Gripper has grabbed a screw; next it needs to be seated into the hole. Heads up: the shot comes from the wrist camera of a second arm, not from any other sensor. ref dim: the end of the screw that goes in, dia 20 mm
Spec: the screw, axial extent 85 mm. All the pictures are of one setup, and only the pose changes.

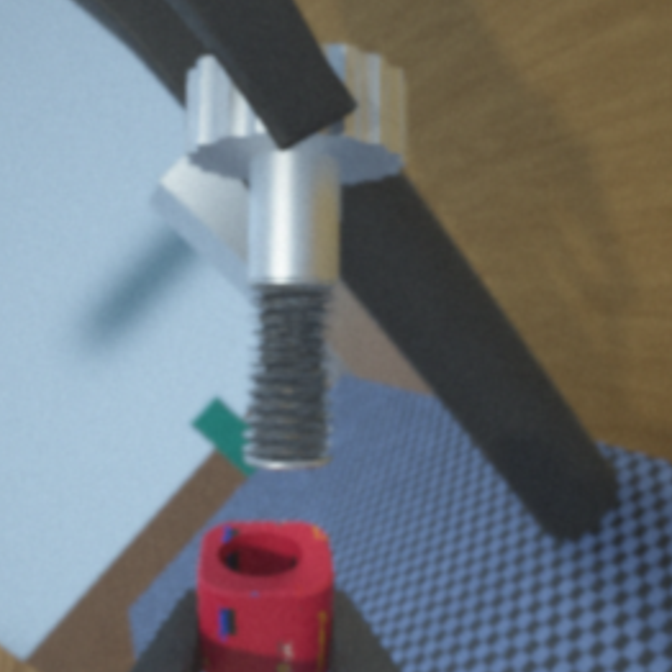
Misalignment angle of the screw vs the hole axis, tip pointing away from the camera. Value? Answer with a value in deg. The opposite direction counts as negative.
-13
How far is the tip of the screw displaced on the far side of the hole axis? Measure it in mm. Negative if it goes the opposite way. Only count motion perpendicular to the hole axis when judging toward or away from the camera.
-0.8
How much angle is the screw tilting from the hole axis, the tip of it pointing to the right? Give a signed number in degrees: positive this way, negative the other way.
-1
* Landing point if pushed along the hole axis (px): (286,555)

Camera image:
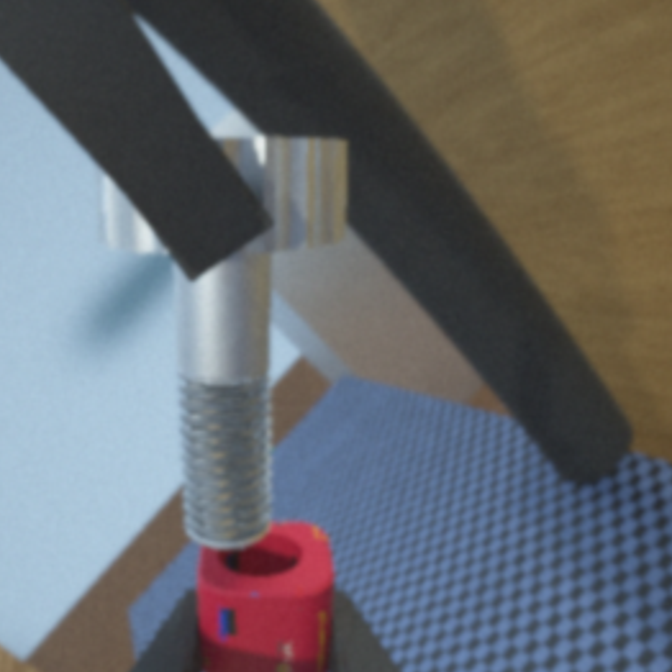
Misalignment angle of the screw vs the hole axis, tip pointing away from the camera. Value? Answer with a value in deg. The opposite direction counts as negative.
+2
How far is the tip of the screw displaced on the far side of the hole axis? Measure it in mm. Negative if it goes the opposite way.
-0.6
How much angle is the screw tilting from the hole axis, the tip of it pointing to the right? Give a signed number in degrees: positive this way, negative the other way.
0
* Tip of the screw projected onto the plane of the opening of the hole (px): (229,555)

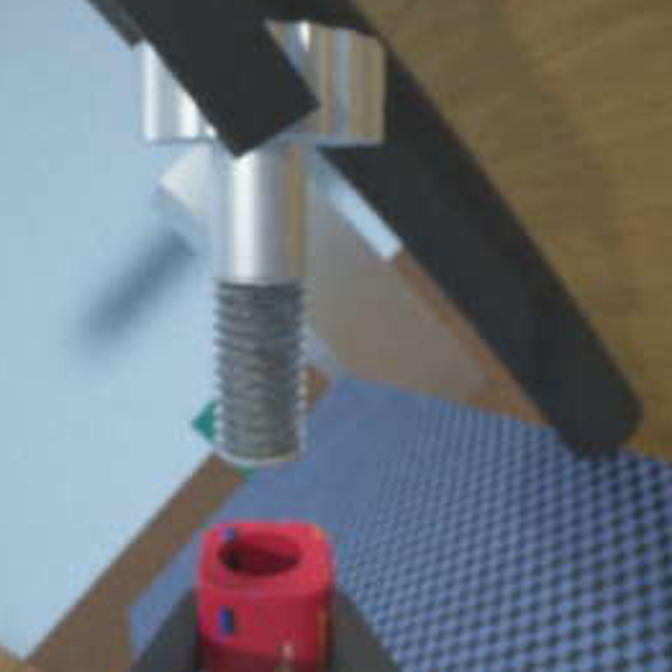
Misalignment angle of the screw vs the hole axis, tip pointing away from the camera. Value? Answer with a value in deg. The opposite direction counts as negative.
0
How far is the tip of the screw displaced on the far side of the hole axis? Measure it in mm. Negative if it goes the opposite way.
0.0
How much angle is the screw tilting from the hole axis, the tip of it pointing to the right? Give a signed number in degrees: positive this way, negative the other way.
0
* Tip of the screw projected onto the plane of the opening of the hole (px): (260,553)

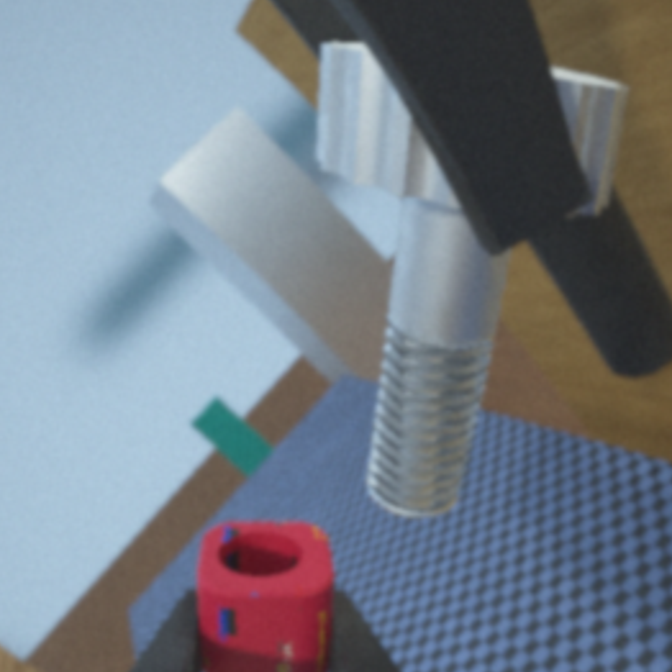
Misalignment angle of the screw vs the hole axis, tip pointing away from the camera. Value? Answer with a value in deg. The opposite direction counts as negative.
+13
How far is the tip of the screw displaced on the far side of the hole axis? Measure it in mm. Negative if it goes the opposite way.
-9.1
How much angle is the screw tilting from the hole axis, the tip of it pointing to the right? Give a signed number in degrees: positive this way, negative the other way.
-3
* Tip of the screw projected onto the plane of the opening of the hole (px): (402,581)
